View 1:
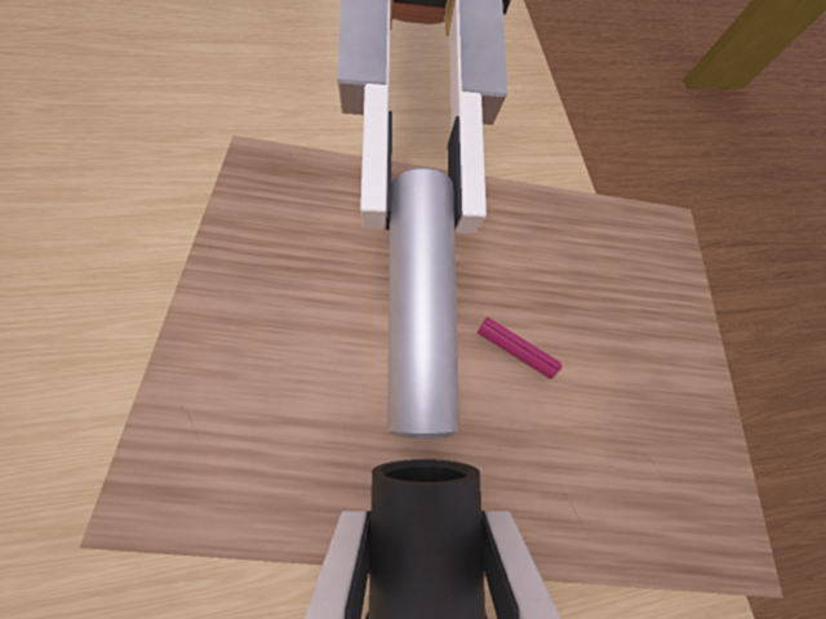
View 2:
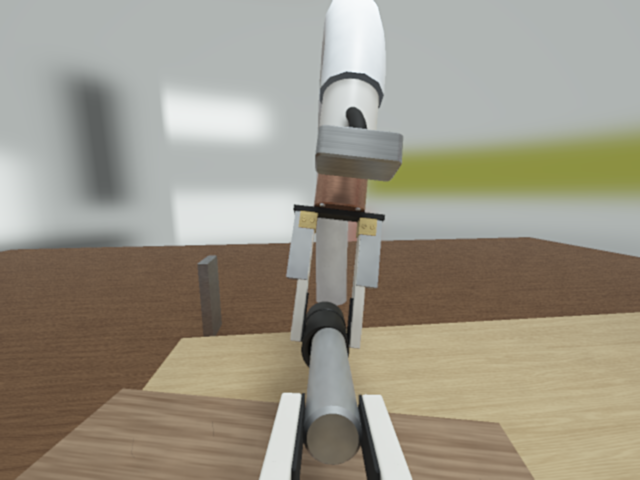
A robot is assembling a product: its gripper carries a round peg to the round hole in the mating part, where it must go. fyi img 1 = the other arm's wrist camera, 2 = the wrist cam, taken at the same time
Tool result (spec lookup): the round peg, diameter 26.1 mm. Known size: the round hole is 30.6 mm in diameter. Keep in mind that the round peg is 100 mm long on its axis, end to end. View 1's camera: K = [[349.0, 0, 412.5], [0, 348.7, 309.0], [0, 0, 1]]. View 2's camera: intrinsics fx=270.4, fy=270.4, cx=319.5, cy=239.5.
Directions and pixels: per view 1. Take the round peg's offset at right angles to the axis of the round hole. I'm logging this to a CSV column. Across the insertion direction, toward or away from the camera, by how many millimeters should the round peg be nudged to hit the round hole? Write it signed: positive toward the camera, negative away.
-12

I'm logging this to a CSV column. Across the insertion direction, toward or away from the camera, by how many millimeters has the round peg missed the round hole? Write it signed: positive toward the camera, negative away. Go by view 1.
12

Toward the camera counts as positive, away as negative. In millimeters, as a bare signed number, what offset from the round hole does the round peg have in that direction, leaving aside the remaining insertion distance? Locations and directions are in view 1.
12

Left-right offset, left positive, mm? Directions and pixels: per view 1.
1 mm

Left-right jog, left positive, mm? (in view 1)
-1 mm
